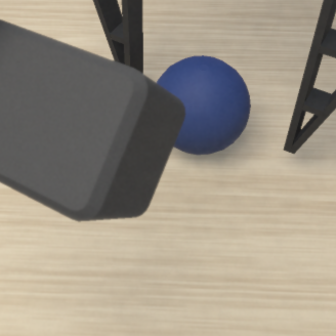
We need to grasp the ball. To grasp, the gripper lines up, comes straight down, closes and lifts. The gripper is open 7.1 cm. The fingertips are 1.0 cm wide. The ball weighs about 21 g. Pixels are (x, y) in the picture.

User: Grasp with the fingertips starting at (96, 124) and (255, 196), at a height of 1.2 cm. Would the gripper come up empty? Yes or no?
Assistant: Yes
